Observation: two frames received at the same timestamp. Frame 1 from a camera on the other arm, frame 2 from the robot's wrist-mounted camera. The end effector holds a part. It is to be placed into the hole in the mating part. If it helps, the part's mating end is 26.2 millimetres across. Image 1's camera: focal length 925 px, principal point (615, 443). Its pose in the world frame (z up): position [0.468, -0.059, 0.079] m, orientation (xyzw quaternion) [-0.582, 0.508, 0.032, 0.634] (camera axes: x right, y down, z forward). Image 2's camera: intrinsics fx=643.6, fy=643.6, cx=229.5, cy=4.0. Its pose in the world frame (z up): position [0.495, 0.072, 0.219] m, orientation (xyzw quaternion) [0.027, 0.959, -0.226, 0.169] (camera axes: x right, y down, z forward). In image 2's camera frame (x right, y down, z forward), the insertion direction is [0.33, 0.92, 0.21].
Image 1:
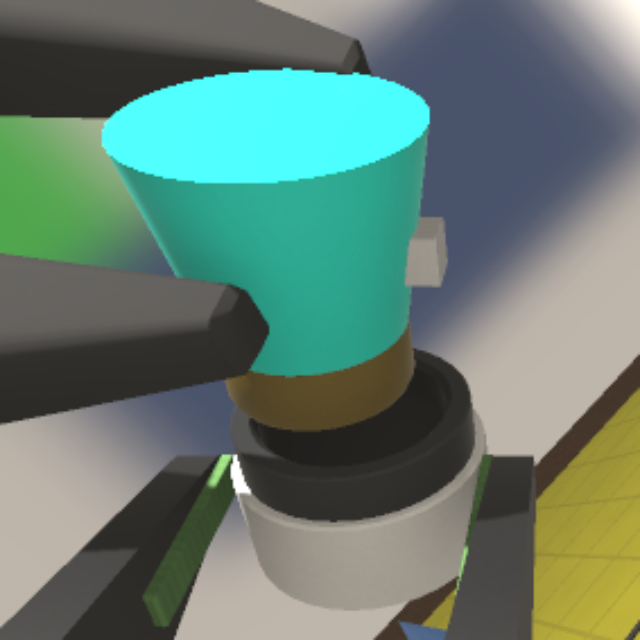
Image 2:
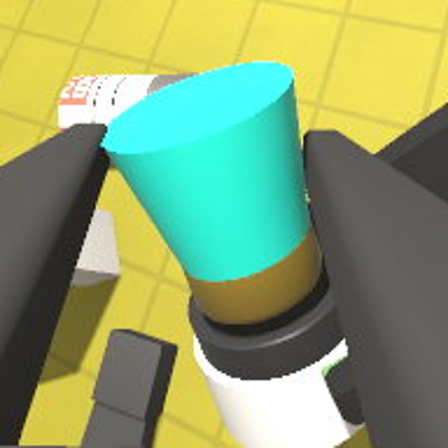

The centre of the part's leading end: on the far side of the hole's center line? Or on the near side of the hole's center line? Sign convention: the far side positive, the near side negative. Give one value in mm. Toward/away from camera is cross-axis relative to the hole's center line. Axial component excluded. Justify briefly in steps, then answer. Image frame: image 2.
Image 2: leading end at (259, 278), hole at (267, 280)
Image 1: leading end at (324, 377), hole at (352, 404)
Let g be the gap along the axis, d the offset away from image 2's camera, and s the offset to the right in image 2
s ≈ -1.3 mm
In image 2 it looks 0.8 mm out along the axis: 0.82 g + 0.57 d = 0.8
In image 1 it looks -3.1 mm across the axis (right is positive): 0.93 d - 0.37 s = -3.1
Solving: g = 3.7 mm, d = -3.9 mm
Answer: -3.9
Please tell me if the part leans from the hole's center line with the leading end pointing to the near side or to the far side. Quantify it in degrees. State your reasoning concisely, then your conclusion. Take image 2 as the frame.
If it were straight, the part would be seen about 56° from end-on
It's seen about 58° from end-on
Its rear end leans 58 - 56 = 2° to the far side, so its leading end points to the near side
Answer: Near side, 2°
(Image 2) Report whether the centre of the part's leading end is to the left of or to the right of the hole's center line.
Left
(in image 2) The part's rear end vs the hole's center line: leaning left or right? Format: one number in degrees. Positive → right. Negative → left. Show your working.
Leading end at (259, 278)
30 mm back along its center line: (210, 140)
If it were straight, that would be at (207, 143)
The difference has a component of 4.0 px right
At about 5.42 px/mm, that's 4.0 / 5.42 = 0.7 mm
Its rear end leans asin(0.7 / 30) = 1° that way, so its leading end points left
Answer: 1
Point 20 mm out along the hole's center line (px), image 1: (326, 281)
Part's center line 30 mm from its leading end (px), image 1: (284, 180)
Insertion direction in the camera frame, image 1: [0.00, 0.79, 0.61]
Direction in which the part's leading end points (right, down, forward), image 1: [-0.03, 0.78, 0.63]
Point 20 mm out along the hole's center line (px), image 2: (234, 195)
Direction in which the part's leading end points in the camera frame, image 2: [0.31, 0.93, 0.17]
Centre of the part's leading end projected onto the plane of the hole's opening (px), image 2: (265, 294)
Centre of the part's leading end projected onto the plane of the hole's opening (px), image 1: (328, 398)
